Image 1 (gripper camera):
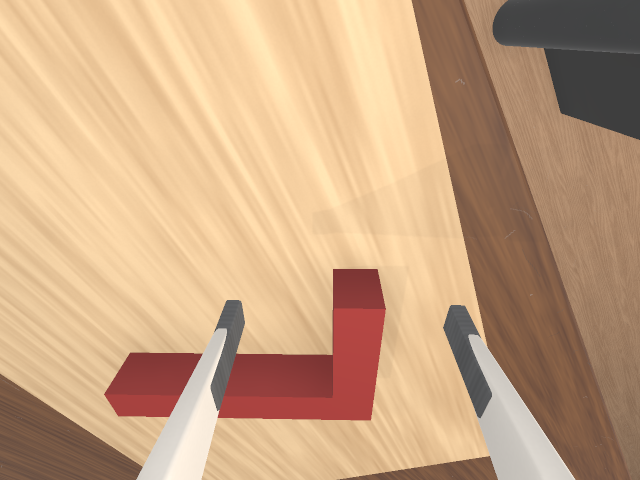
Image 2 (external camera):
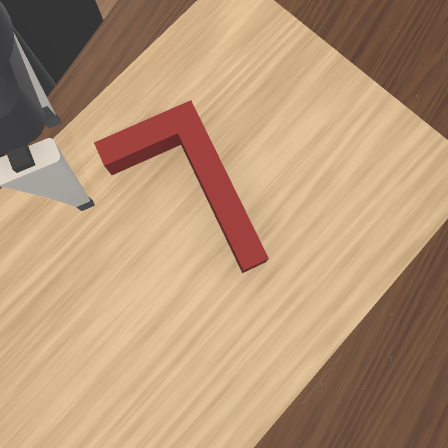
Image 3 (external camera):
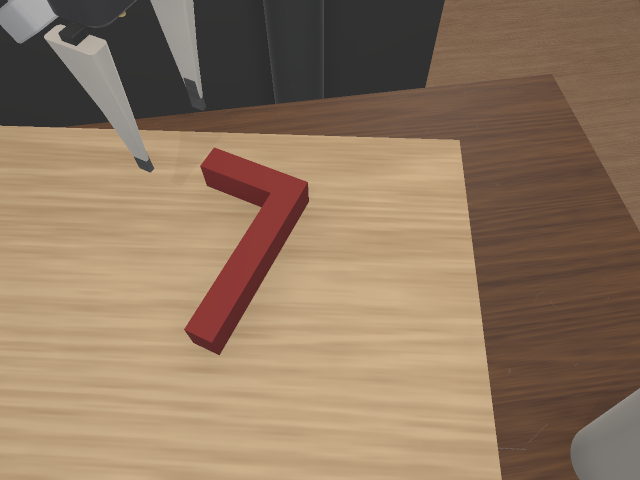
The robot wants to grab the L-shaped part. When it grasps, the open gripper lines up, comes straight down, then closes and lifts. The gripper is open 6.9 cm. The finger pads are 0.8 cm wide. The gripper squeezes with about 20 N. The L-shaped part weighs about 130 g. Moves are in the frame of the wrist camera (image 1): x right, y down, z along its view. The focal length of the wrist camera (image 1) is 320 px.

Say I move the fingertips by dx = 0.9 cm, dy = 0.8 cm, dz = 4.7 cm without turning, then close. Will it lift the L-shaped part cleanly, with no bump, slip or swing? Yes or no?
Yes

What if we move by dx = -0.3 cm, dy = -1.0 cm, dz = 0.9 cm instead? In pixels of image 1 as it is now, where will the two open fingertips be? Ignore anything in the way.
[241, 278] and [428, 282]

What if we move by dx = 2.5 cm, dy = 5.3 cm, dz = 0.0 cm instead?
[316, 465] and [519, 471]

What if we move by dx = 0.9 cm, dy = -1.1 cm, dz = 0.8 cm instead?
[272, 275] and [460, 279]

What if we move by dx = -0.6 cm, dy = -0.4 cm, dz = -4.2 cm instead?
[168, 338] and [497, 346]

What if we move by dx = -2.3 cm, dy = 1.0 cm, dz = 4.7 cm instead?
[220, 310] and [360, 313]

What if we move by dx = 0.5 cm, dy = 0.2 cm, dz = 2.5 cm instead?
[269, 302] and [434, 306]

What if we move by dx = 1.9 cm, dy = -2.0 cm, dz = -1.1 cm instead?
[297, 255] and [522, 260]
